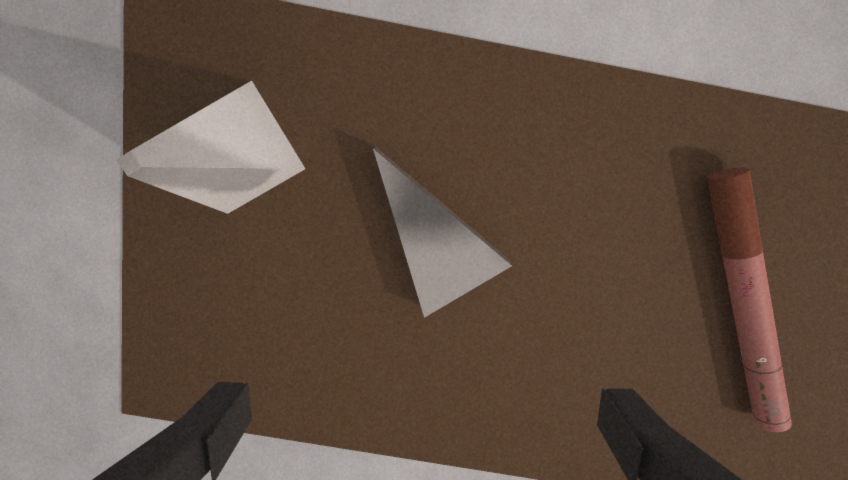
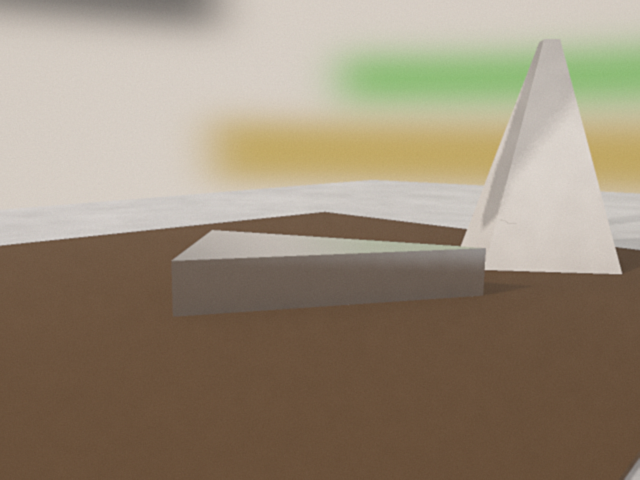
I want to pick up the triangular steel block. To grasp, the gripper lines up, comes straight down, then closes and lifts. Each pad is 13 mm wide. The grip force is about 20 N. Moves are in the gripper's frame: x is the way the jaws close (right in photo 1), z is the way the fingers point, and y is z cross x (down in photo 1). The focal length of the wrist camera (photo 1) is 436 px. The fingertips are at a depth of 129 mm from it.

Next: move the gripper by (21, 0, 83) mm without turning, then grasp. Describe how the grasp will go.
The fingers miss it, and close on air.
